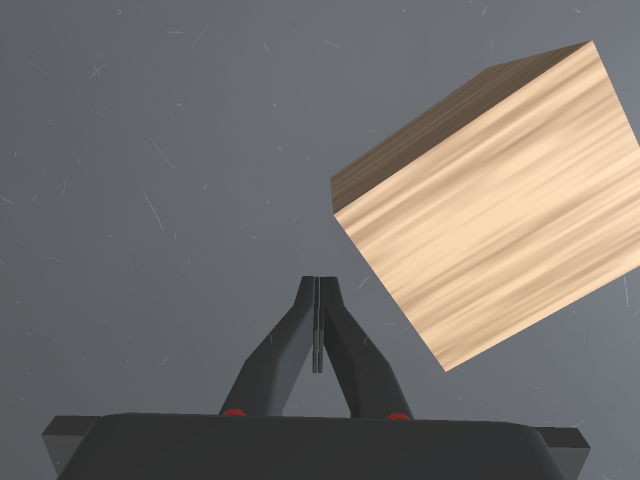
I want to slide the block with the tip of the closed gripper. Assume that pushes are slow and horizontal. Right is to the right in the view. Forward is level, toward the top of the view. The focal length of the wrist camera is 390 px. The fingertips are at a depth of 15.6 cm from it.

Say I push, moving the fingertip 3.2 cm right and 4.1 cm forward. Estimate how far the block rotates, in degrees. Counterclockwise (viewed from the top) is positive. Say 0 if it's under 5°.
-16

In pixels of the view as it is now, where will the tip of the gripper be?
[407, 193]
